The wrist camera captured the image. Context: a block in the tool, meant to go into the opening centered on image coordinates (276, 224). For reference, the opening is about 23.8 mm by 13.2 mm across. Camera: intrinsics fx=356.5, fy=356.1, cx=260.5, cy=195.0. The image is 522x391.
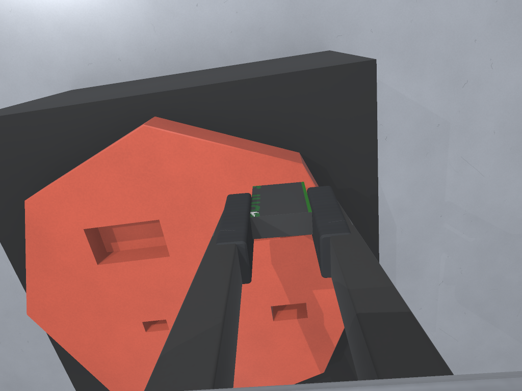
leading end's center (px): (279,193)
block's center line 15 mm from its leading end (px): (280,212)
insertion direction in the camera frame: [0.01, -0.40, 0.91]
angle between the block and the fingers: 0 degrees
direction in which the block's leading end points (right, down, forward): [0.01, -0.40, 0.91]
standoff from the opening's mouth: 15.2 mm
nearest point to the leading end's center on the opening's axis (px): (278,244)
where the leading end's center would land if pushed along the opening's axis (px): (277,178)
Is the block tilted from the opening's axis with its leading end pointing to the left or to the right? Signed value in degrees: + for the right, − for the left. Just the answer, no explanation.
0
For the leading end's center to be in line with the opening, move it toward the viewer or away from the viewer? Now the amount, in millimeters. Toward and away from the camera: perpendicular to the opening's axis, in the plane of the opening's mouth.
20.9 mm away
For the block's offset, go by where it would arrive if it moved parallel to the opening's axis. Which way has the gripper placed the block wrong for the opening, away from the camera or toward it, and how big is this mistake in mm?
Toward the camera, 20.9 mm.
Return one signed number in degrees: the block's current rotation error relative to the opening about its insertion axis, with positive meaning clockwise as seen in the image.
2
